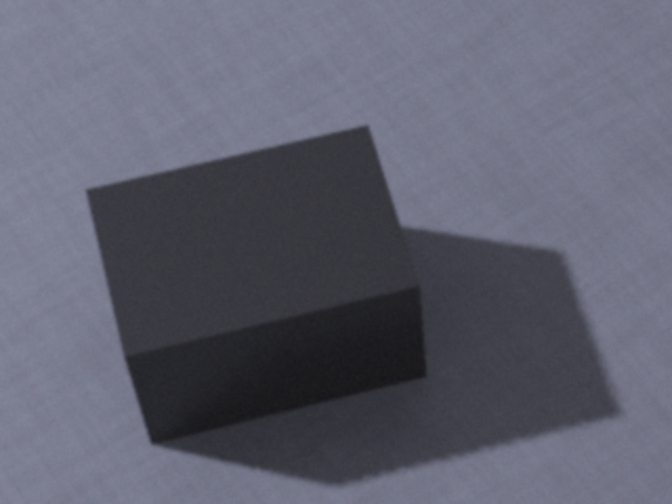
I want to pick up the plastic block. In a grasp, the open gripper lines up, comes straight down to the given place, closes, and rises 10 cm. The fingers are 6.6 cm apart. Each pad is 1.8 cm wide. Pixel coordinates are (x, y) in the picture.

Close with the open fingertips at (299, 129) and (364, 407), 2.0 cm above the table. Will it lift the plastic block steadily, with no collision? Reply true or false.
true
